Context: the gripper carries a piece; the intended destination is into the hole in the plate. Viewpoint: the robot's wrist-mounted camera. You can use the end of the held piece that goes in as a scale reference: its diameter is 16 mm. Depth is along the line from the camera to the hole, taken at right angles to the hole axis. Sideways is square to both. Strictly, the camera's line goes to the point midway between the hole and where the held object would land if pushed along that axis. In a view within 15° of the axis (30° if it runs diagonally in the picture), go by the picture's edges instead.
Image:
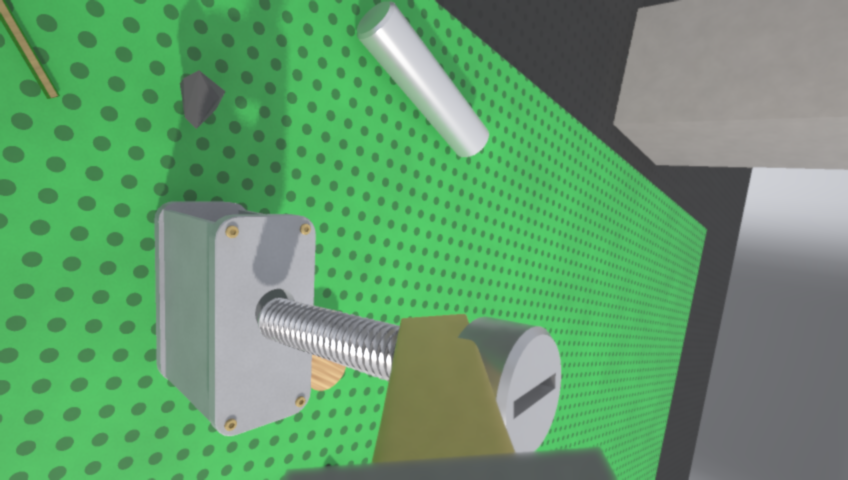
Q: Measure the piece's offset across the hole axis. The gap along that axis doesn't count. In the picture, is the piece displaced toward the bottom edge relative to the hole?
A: Yes
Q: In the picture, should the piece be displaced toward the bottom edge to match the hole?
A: No
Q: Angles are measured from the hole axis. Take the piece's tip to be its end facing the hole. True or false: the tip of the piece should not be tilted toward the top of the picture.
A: False
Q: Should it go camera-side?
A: No.
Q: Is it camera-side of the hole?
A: Yes.
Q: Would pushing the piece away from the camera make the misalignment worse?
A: No
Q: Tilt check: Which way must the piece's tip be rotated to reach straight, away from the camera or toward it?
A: The tip must be rotated 2° away from the camera.
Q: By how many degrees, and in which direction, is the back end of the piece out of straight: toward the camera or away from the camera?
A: 2°, away from the camera
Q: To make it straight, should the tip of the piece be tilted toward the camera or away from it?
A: The tip should be tilted 2° away from the camera.
